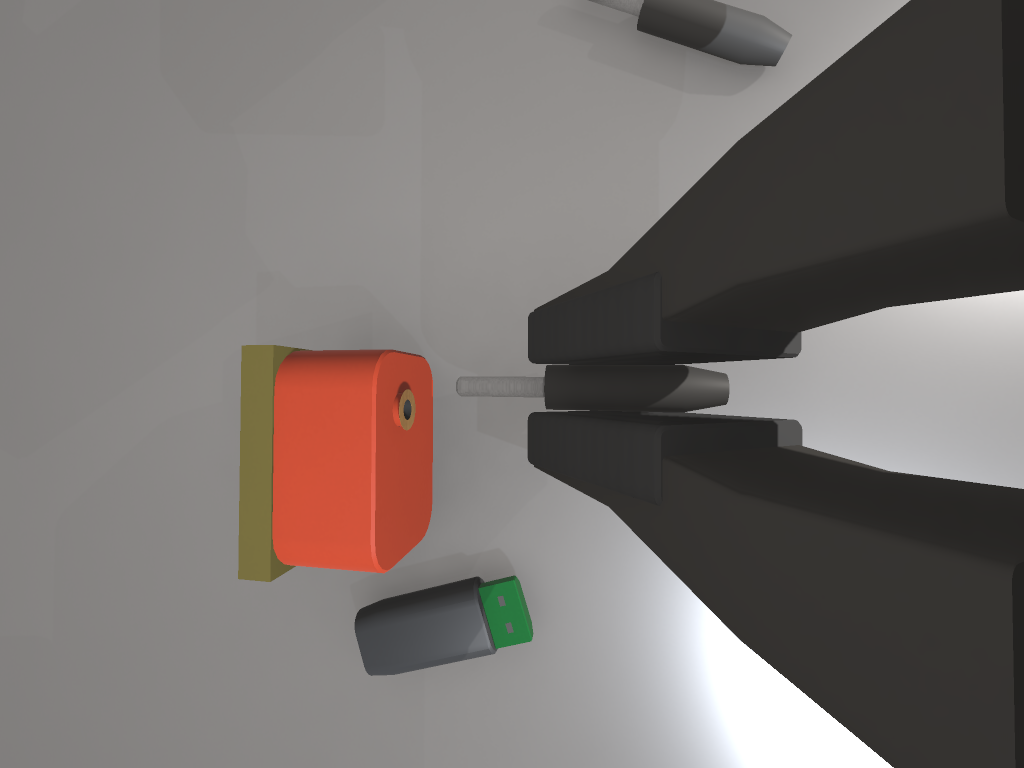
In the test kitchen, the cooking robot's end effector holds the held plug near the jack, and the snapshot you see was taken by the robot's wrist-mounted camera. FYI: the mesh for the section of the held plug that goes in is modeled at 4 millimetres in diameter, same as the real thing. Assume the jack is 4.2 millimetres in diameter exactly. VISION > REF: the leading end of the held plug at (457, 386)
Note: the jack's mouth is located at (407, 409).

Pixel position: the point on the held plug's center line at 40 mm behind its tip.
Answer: (667, 388)
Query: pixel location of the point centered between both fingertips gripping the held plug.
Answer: (588, 388)
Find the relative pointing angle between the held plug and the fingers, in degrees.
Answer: 52 degrees
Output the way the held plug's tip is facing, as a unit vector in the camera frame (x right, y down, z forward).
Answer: [-0.98, -0.01, 0.22]
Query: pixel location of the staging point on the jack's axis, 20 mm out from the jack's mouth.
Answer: (503, 411)
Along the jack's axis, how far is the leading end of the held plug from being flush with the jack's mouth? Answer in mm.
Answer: 11 mm
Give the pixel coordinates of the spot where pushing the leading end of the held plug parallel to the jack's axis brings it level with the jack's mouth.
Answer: (407, 386)
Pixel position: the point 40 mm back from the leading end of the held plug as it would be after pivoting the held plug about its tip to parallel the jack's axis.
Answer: (666, 386)
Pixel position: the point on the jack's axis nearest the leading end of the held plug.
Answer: (457, 410)
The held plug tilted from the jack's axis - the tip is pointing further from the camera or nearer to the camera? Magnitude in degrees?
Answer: Further, 2 degrees
